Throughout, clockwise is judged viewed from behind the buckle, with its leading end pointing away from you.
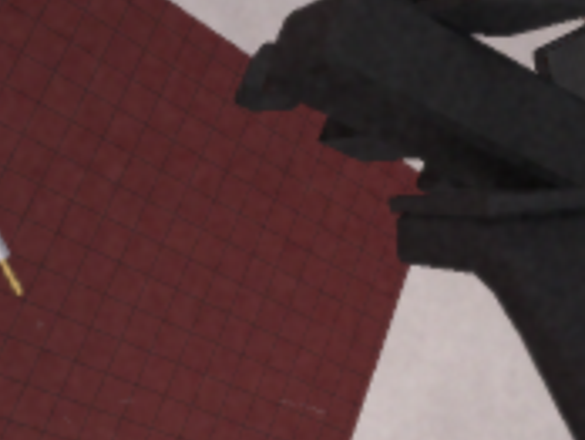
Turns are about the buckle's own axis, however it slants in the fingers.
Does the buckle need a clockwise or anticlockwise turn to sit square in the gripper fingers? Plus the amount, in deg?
Anticlockwise, 26 deg
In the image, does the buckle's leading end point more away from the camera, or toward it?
Away
